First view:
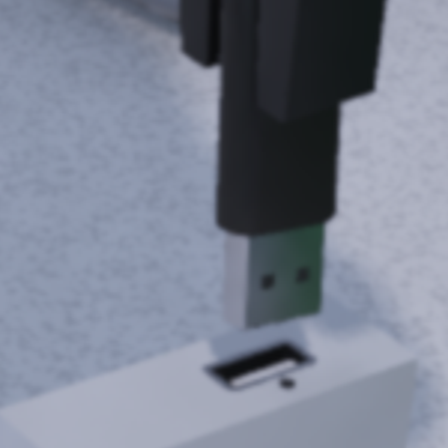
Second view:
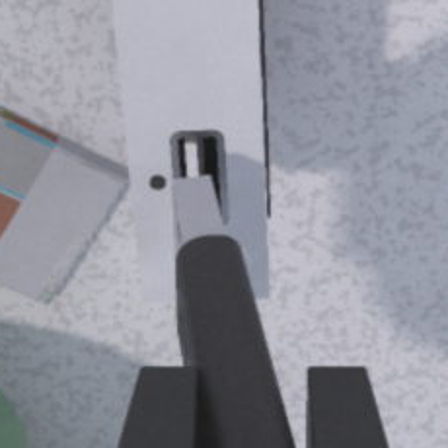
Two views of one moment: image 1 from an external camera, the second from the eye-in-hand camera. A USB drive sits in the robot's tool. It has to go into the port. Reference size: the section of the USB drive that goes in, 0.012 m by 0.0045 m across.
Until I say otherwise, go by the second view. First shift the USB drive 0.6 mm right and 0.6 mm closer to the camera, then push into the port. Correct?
No. Tilt the USB drive's tail end 11° left and 3° closer to the camera, pivoting on its tip. Twist it 2° counterclockwise, as seen from its tail end. Then make that move, and slide it straight in.
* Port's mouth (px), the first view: (260, 364)
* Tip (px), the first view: (271, 318)
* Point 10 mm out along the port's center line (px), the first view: (267, 294)
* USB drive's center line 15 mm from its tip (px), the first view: (276, 198)
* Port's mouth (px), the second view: (200, 180)
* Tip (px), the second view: (192, 217)
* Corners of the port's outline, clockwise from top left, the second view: (177, 137), (216, 136), (222, 221), (183, 222)
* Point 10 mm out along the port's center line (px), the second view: (196, 229)
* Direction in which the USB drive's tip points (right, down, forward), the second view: [-0.19, -0.45, 0.87]
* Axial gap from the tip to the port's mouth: 6.9 mm
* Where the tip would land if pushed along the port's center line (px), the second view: (194, 183)
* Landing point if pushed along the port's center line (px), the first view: (266, 366)
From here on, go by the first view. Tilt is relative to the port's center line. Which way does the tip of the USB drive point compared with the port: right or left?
Right
